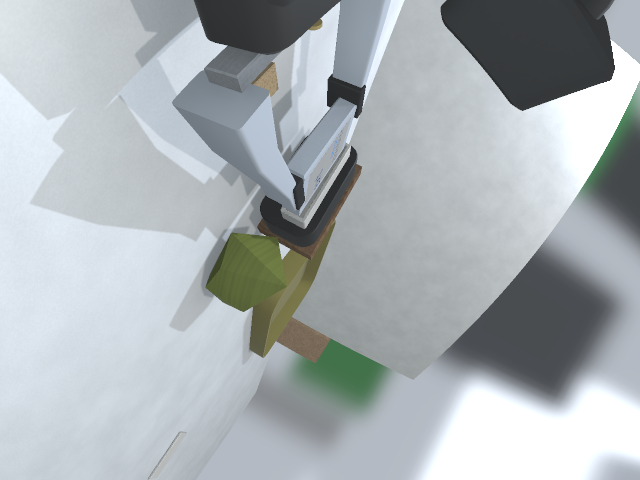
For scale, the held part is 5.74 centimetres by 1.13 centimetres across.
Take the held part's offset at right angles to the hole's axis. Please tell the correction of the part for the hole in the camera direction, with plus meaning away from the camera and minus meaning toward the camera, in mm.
+2.8 mm
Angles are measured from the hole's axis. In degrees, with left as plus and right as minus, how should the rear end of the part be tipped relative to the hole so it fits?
+7°
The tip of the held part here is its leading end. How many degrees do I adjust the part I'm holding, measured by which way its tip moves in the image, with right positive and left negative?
7°
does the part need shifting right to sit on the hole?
yes
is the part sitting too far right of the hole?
no
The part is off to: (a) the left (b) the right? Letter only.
a
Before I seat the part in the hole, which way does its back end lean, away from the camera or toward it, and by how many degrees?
Away from the camera, by 3 degrees.
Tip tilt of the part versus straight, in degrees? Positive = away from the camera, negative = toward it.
-3°
